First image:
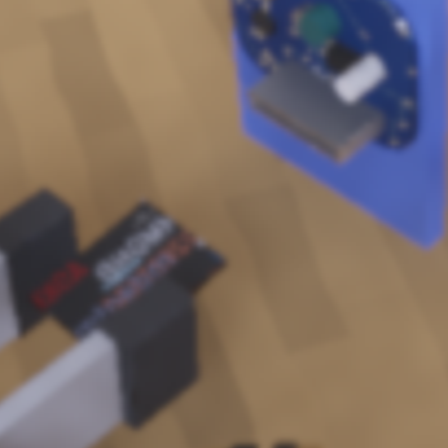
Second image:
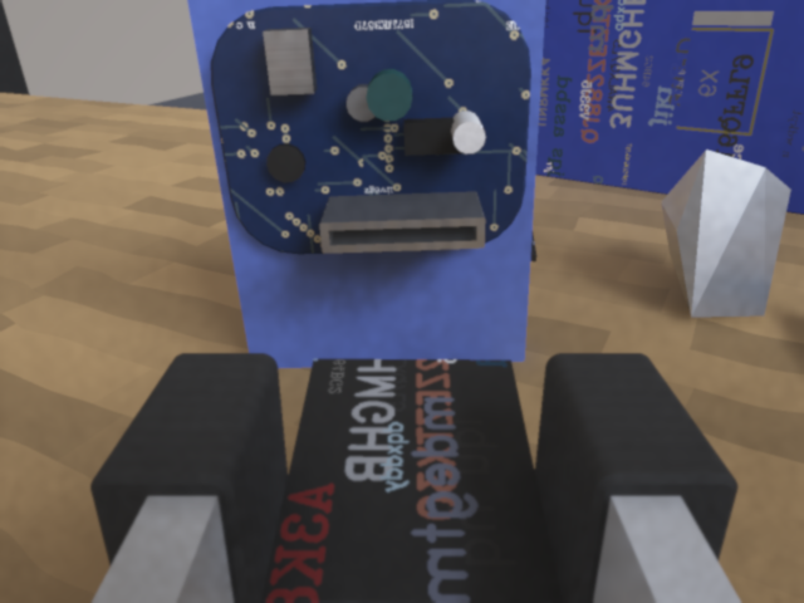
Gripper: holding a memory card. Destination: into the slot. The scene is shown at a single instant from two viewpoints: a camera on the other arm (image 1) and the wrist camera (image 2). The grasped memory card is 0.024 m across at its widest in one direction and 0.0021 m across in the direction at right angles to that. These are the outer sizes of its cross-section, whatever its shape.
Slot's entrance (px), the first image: (293, 127)
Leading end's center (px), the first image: (186, 231)
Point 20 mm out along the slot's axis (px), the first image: (227, 179)
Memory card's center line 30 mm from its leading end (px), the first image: (77, 325)
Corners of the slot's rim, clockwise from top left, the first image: (251, 97), (335, 149), (335, 158), (252, 105)
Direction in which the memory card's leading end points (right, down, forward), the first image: [0.65, -0.61, 0.45]
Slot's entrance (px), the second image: (402, 235)
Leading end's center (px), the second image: (412, 365)
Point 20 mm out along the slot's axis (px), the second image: (401, 289)
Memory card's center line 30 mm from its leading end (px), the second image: (411, 588)
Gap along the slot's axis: 34 mm
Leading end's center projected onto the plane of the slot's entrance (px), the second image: (411, 255)
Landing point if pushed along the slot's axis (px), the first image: (298, 142)

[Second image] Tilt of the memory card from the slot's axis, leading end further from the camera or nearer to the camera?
Nearer

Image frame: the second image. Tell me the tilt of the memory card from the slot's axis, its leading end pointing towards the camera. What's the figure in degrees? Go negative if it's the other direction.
5

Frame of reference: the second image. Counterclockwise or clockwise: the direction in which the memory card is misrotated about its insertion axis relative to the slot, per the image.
clockwise

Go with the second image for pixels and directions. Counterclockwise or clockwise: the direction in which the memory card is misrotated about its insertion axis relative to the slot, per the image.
clockwise

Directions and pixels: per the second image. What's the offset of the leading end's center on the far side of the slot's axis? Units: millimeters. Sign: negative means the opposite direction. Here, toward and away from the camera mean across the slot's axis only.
4

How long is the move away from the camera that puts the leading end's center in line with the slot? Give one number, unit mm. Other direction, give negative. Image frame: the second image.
-4

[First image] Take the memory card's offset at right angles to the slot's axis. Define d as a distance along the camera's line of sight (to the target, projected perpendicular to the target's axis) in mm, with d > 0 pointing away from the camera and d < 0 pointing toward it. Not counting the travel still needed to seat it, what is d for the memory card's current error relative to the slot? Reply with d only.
2

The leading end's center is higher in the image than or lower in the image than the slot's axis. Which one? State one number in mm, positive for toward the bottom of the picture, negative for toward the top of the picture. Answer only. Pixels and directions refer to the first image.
3
